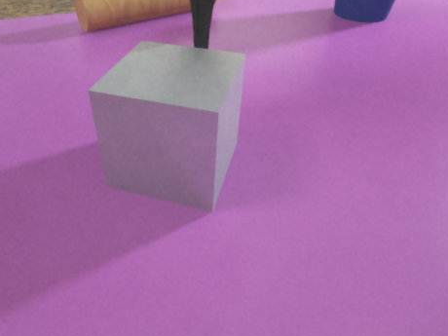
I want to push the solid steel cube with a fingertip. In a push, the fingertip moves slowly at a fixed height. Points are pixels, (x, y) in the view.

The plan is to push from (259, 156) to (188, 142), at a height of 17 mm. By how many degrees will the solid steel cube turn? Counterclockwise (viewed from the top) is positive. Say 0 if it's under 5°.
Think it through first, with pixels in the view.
In the view, it goes mostly left.
The center of mass is at (175, 121). Projected to the push's height, it's at (175, 139).
The push's line passes through the center of mass.
Pushing left, through the center of mass, slides it with almost no turn.
Answer: 0
